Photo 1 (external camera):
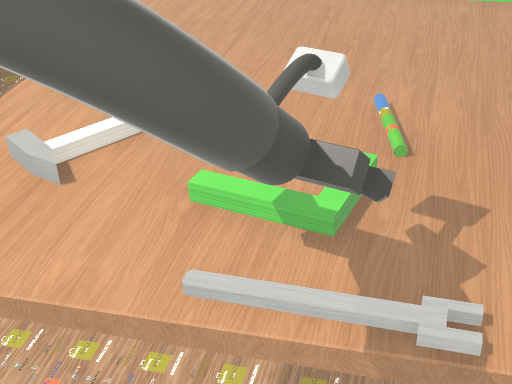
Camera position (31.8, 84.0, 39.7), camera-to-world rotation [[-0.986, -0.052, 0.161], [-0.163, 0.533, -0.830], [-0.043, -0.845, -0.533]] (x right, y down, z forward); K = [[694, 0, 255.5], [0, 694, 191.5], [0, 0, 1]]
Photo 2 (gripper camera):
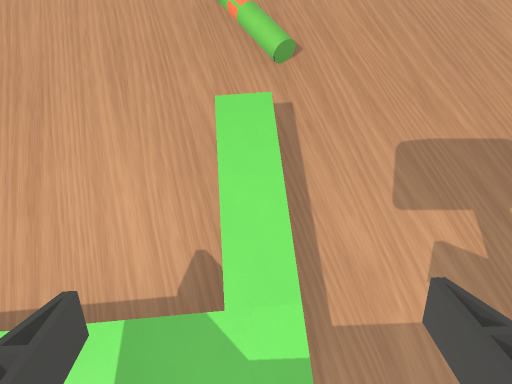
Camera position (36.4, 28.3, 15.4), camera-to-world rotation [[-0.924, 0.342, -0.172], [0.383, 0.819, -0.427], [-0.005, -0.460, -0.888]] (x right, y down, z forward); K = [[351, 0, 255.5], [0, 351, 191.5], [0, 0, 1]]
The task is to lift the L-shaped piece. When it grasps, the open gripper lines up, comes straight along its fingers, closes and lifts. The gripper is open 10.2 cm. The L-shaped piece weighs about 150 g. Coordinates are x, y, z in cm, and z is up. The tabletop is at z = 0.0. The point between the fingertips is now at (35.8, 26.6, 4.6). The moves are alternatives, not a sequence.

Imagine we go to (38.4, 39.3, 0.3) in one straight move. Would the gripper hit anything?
Yes.

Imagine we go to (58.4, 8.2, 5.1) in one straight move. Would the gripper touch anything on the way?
No.

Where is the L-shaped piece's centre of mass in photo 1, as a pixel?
(297, 194)

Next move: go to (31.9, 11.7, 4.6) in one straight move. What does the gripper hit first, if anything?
Nothing

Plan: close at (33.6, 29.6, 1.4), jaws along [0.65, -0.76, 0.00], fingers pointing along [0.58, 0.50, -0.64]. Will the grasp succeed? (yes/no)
no

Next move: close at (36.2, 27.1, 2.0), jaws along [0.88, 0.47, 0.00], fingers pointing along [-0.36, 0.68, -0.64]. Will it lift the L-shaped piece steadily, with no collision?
No

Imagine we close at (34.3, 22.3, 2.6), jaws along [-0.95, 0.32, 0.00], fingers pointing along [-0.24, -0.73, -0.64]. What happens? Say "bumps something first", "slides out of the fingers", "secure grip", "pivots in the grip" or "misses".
secure grip

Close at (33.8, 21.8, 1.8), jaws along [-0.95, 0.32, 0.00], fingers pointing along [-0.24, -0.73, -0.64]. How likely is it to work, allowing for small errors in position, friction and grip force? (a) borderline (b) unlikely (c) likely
c

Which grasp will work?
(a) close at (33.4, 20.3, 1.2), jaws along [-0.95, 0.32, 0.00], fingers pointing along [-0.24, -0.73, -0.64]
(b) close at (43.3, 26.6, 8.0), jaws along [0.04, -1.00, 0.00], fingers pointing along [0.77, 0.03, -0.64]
(a)

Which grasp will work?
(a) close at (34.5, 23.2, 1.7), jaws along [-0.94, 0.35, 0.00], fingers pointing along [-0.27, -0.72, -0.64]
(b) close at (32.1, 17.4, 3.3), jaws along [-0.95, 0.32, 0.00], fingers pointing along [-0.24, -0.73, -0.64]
(a)

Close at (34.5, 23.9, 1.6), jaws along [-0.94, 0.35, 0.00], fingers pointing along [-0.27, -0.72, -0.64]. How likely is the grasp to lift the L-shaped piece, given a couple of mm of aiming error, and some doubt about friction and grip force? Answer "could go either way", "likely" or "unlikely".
likely

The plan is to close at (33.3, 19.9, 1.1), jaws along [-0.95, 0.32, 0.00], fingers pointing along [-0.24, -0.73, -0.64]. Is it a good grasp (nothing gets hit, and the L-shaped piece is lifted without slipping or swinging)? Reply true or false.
true

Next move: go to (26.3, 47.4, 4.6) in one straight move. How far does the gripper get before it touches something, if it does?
All the way
